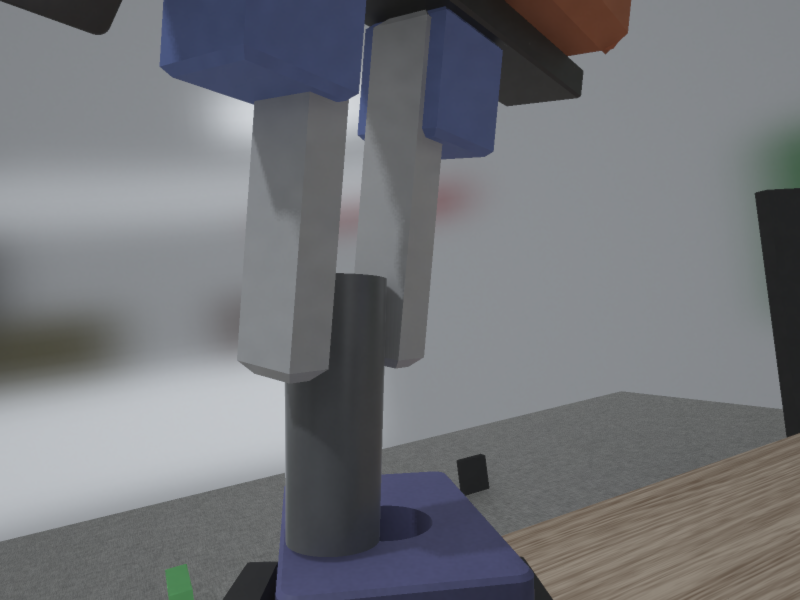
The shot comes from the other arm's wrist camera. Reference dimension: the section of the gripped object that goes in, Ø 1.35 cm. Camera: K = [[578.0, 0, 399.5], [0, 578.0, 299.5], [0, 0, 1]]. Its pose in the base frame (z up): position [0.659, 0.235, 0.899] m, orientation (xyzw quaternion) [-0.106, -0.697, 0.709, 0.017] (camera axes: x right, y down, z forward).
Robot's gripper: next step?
Tilt the gripped object's tail end 3° nearer to the camera, pivoting on its tip. Shift the gripped object 7.4 mm to the right and 7.1 mm further from the camera. Then guide it straight in.
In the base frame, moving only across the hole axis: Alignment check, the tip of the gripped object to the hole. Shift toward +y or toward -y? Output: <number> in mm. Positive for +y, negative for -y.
-6.3
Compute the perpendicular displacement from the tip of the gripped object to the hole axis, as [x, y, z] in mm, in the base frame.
[-8.0, -6.3, -0.9]
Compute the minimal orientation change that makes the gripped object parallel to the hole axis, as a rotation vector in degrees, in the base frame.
[-3, 1, 0]
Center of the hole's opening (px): (384, 521)
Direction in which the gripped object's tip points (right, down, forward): [0.00, 1.00, -0.06]
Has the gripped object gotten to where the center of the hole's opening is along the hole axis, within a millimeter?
Yes
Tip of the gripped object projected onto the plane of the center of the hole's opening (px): (333, 542)
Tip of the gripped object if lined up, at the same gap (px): (384, 518)
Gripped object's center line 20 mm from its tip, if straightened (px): (331, 392)
